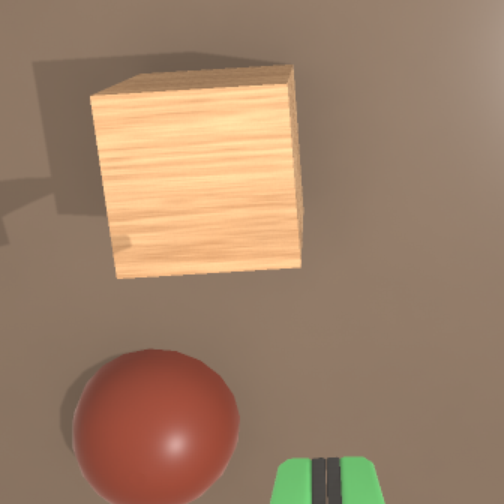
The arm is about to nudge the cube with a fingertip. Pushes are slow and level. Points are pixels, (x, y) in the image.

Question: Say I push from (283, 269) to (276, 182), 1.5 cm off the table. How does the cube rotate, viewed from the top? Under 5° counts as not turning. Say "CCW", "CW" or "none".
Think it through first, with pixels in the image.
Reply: In the image, it goes mostly up.
The center of mass is at (213, 161). Projected to the push's height, it's at (219, 152).
The push's line passes right of the center of mass.
Pushing up, right of the center of mass, turns it counterclockwise.
Answer: CCW
